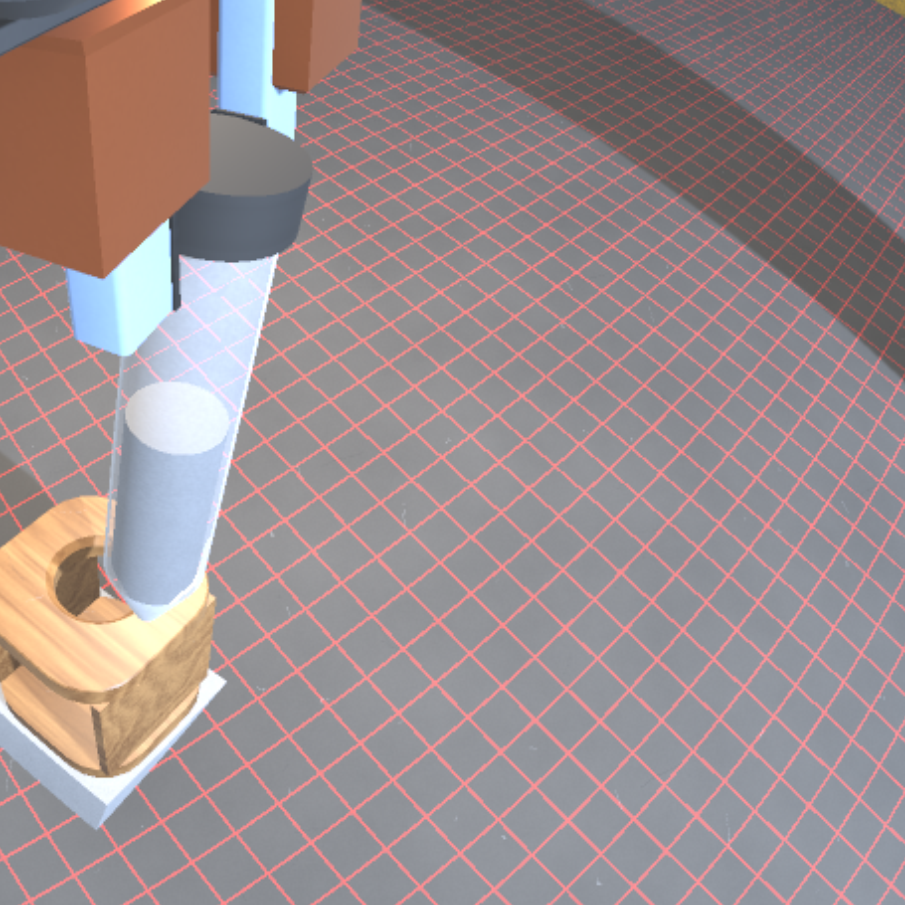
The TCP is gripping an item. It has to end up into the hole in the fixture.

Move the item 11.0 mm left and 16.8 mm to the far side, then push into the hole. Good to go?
Not yet. Tilt the item's tail end 5 degrees left, pivoting on its leading end. Then make that move, and slide it straight in.
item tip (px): (147, 611)
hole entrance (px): (99, 578)
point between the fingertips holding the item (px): (197, 252)
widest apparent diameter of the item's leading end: 24 px
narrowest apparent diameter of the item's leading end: 19 px
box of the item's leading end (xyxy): [135, 602, 158, 621]
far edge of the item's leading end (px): (146, 602)
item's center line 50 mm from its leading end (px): (169, 466)
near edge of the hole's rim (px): (100, 617)
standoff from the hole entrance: 10.3 mm
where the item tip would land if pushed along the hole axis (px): (147, 634)
